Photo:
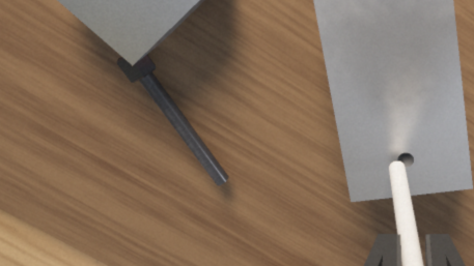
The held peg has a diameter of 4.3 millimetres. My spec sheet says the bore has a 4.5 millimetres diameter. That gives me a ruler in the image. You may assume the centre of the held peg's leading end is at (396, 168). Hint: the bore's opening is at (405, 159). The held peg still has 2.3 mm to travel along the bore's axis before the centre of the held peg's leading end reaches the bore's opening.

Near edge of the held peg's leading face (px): (396, 161)
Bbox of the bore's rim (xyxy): [397, 152, 414, 167]

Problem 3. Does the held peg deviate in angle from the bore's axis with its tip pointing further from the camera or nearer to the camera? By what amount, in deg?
1 degree further

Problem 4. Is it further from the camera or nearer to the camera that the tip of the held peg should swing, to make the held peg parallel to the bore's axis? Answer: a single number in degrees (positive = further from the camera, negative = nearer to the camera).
-1
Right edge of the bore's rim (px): (414, 159)

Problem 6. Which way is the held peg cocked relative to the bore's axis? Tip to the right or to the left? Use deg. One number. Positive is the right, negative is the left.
-6

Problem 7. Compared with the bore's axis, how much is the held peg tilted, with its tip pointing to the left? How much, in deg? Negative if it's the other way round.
6

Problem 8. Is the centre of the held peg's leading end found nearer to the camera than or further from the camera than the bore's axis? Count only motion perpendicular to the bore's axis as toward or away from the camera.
Further

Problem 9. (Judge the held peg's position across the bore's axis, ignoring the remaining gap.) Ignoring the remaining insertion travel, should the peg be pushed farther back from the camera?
No.
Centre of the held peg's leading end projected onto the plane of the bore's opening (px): (396, 163)
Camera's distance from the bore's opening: 14.2 cm
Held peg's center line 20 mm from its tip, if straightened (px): (396, 221)
